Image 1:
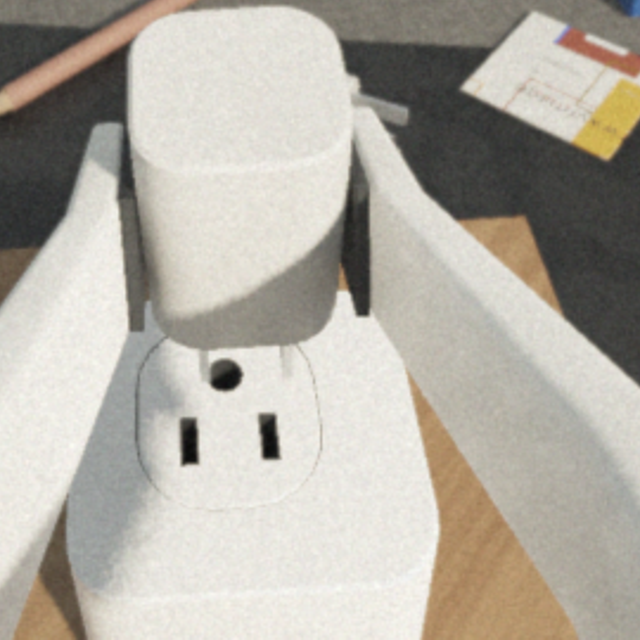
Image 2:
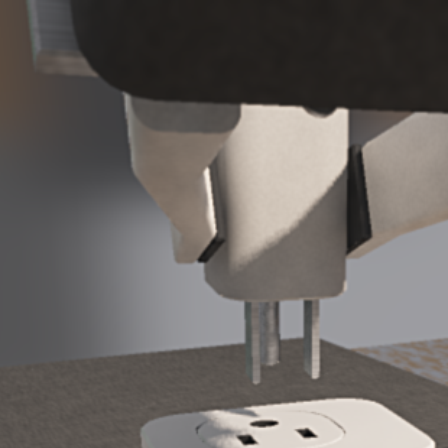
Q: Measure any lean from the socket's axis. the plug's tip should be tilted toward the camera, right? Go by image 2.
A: yes
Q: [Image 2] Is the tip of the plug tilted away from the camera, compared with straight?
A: Yes
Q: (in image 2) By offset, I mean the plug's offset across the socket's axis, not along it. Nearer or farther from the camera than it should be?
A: farther
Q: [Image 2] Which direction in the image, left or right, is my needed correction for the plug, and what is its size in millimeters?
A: Left, 2 mm
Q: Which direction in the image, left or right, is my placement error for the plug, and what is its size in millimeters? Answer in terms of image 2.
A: Right, 2 mm
